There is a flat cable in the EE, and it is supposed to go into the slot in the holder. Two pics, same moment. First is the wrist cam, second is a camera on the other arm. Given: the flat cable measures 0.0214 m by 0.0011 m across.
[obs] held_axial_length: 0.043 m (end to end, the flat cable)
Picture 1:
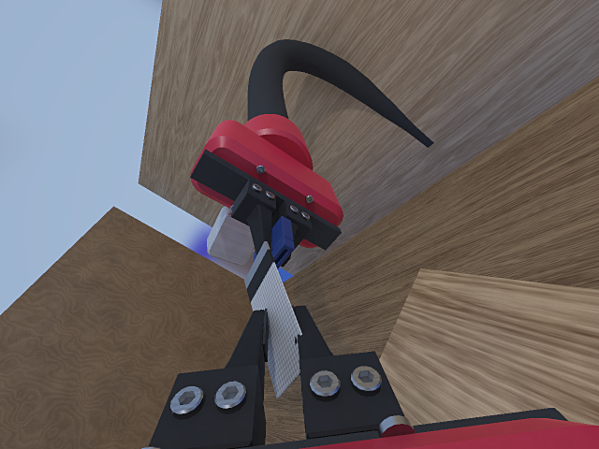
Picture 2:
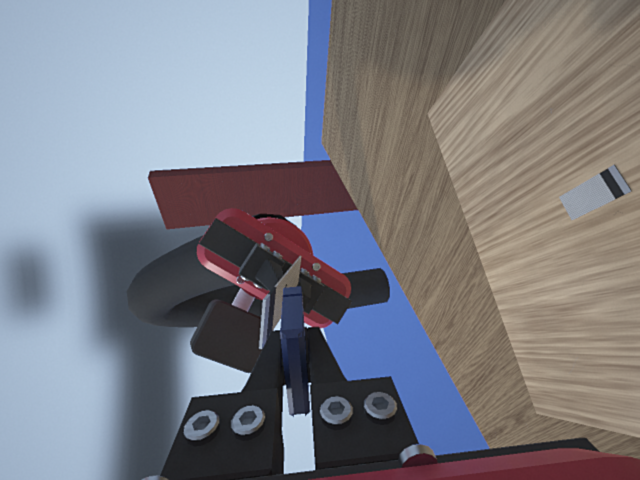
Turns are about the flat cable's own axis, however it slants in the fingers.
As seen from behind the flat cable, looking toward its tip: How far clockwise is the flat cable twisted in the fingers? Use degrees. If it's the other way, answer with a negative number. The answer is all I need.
+28.8
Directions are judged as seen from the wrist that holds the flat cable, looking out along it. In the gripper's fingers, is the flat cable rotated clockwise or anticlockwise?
clockwise
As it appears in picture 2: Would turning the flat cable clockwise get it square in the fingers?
yes
